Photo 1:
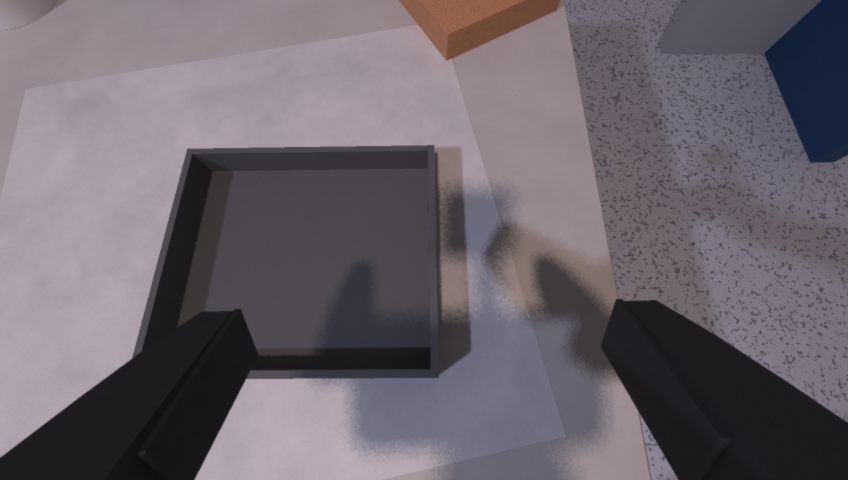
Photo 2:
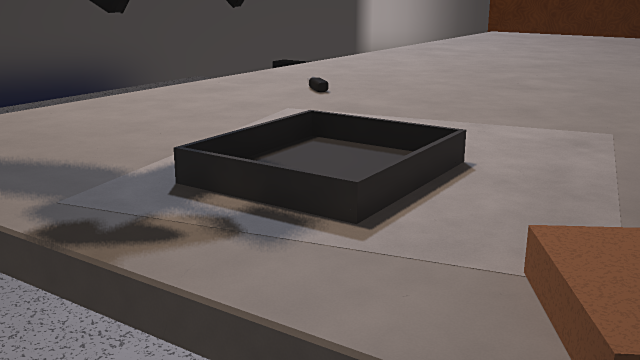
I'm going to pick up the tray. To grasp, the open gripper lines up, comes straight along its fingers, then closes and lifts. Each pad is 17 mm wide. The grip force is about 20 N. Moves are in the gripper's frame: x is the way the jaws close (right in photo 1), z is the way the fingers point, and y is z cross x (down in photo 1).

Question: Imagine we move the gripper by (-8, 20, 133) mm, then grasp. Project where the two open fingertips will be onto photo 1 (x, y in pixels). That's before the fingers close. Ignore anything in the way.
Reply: (337, 199) and (487, 195)

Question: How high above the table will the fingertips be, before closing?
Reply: 15 mm

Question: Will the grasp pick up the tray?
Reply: Yes.

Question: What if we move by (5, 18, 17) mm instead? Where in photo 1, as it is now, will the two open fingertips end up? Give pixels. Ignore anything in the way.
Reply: (303, 332) and (585, 325)

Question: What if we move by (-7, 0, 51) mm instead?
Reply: (288, 236) and (528, 230)

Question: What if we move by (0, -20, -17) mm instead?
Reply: (184, 323) and (676, 310)

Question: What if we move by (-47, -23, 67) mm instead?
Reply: (188, 170) and (423, 163)

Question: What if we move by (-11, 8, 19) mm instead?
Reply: (248, 306) and (539, 298)

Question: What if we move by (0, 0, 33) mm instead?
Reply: (291, 262) and (561, 255)

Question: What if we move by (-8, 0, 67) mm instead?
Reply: (297, 218) and (515, 212)

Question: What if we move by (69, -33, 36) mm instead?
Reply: (494, 159) and (805, 150)
